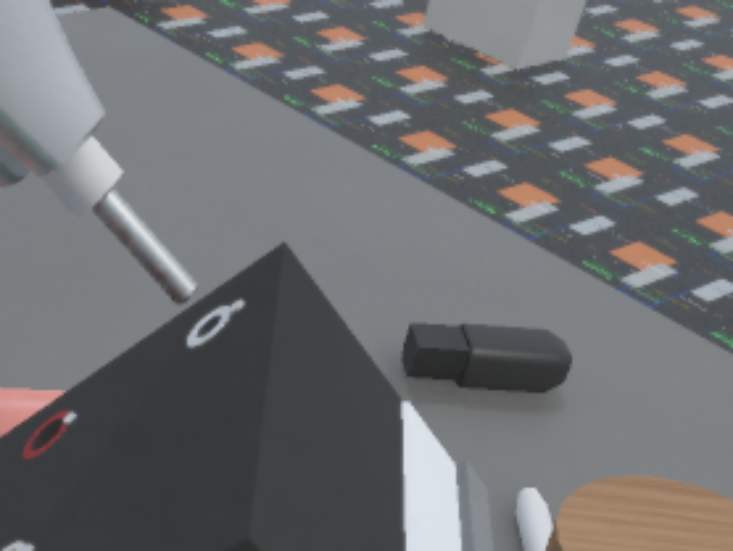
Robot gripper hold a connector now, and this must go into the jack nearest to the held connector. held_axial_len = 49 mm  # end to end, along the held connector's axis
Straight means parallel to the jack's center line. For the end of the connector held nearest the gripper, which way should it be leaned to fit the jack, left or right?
right
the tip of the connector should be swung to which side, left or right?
left
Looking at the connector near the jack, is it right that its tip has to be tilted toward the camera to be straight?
No
